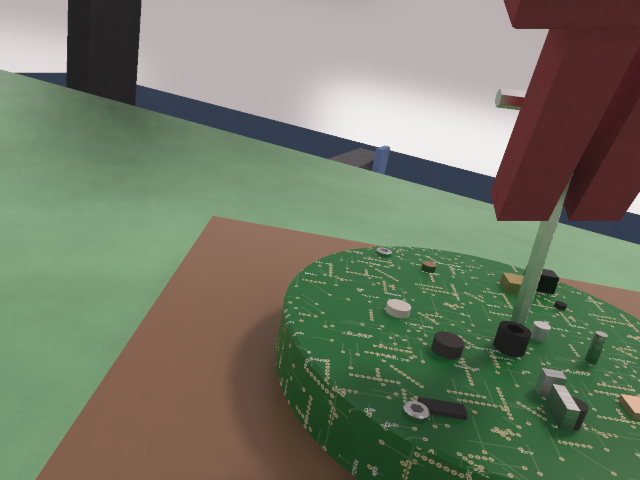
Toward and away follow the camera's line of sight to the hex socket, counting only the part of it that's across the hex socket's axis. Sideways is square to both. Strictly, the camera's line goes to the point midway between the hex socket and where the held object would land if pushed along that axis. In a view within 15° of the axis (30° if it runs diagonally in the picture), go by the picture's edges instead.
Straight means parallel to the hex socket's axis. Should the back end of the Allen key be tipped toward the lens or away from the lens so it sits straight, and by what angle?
Away from the lens, 5.3°
